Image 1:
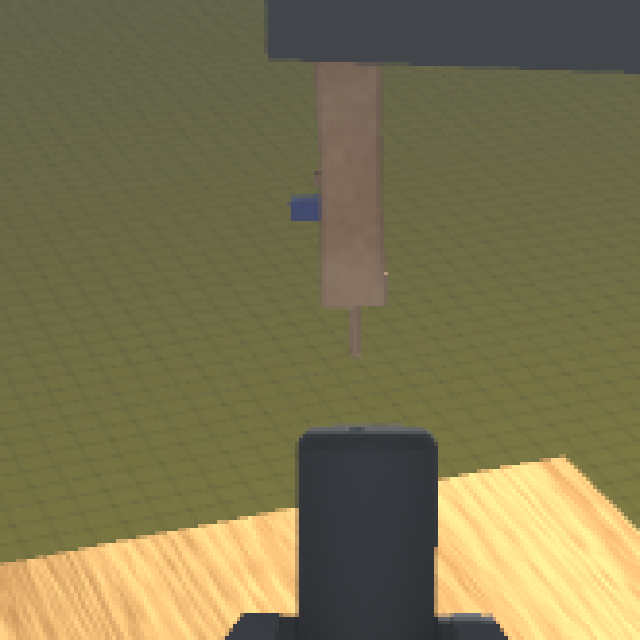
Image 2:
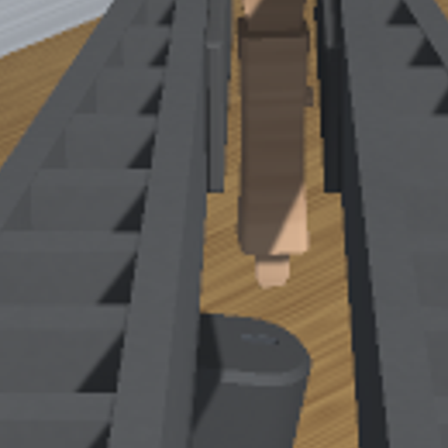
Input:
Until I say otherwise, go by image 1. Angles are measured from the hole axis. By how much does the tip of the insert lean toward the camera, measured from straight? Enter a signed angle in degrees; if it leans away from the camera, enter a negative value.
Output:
-11°

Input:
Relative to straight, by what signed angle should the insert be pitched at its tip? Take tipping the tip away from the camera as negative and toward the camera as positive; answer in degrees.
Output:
+11°
